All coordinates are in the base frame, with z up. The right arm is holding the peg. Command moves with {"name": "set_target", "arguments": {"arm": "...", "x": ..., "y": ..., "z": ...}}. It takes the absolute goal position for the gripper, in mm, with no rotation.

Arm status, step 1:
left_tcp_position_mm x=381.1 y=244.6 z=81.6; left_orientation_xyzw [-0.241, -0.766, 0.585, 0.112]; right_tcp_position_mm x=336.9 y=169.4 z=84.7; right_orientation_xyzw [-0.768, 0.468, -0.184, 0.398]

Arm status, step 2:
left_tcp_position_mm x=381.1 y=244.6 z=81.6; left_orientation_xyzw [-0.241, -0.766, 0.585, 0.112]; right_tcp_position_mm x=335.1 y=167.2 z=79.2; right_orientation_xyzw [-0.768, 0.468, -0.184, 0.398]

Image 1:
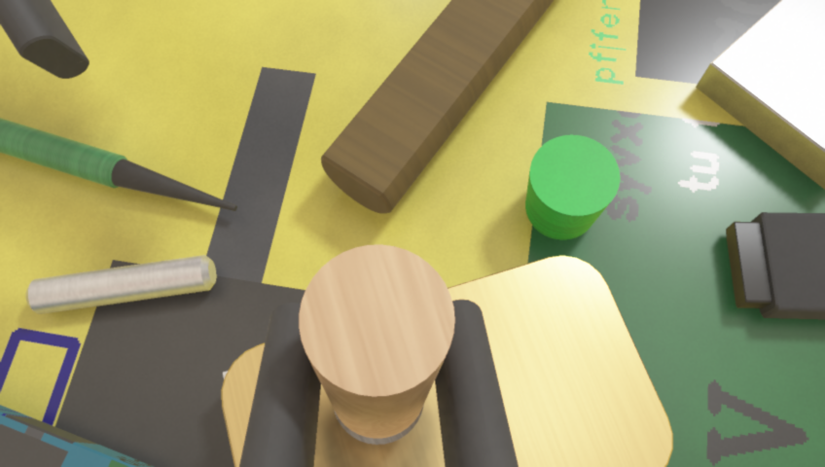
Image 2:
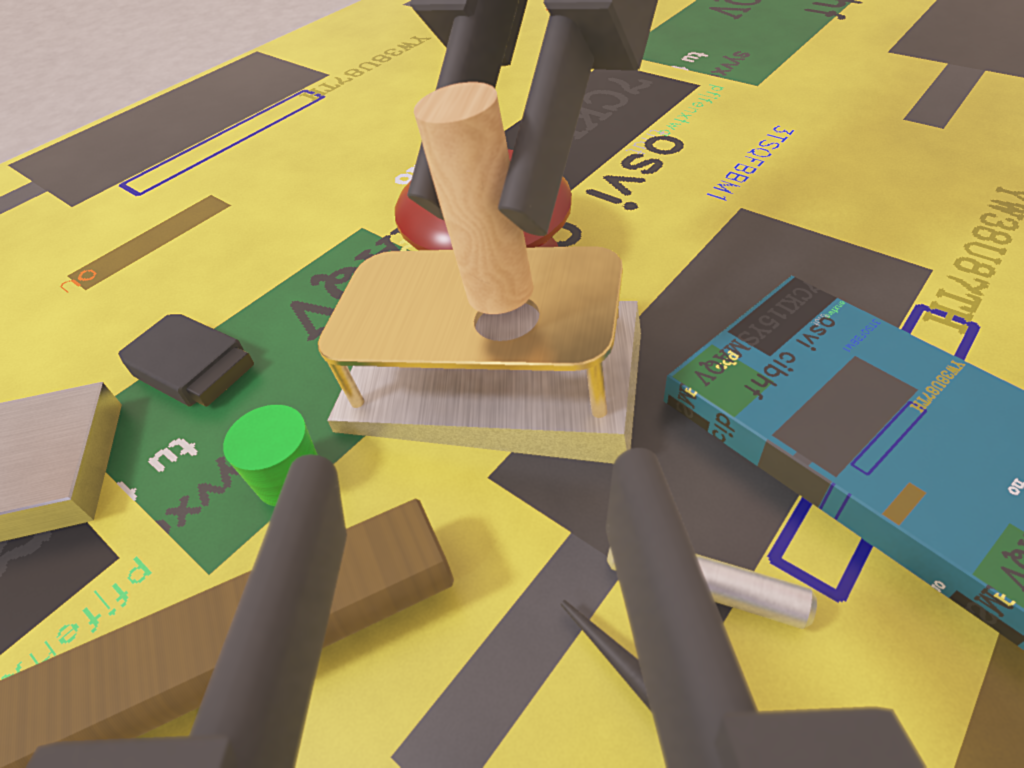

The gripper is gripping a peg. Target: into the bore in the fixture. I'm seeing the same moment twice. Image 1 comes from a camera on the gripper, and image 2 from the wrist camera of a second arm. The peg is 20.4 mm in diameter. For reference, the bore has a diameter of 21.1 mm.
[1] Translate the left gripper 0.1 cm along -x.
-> {"name": "set_target", "arguments": {"arm": "left", "x": 380.1, "y": 244.6, "z": 81.6}}
